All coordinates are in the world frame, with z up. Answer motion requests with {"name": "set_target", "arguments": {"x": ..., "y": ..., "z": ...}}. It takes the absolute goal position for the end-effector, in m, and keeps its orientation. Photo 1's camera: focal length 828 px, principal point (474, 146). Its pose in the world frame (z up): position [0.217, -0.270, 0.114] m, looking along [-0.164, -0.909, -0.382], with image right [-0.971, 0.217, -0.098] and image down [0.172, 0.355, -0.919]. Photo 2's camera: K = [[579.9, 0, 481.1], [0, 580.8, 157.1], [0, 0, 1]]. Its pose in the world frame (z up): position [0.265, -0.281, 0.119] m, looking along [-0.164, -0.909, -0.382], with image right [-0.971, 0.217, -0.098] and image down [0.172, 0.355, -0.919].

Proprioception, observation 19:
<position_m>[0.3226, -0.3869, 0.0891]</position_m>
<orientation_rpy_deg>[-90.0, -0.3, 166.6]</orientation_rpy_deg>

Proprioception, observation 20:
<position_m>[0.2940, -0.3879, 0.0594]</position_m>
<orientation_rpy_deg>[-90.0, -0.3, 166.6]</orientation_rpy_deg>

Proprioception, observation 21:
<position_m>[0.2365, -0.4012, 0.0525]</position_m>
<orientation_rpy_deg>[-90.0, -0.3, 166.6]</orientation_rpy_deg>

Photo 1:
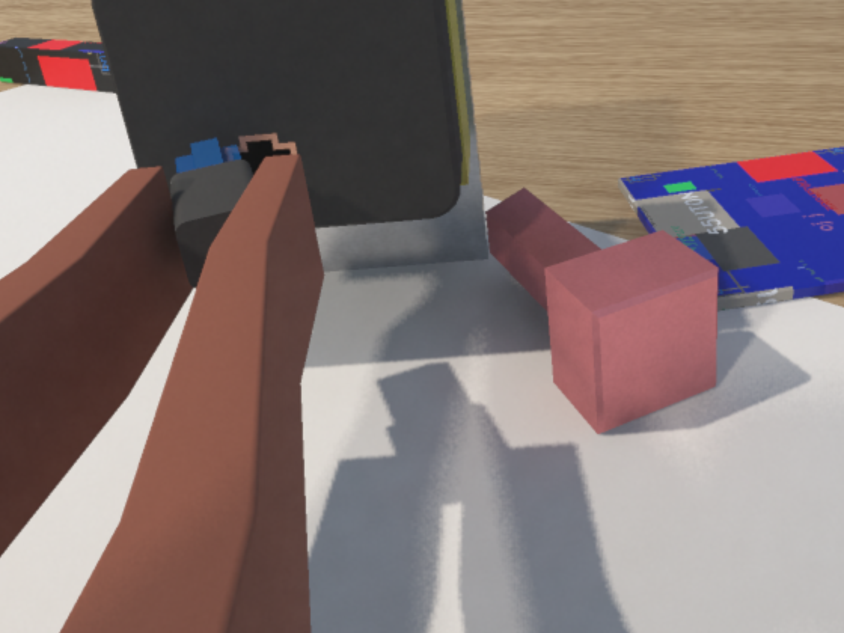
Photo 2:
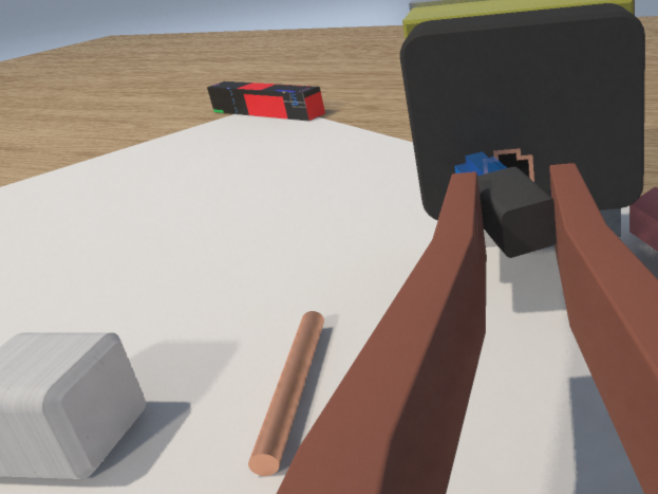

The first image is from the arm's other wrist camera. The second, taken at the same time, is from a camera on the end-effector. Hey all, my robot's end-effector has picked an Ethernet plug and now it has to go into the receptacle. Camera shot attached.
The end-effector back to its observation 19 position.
{"name": "set_target", "arguments": {"x": 0.3226, "y": -0.3869, "z": 0.0891}}
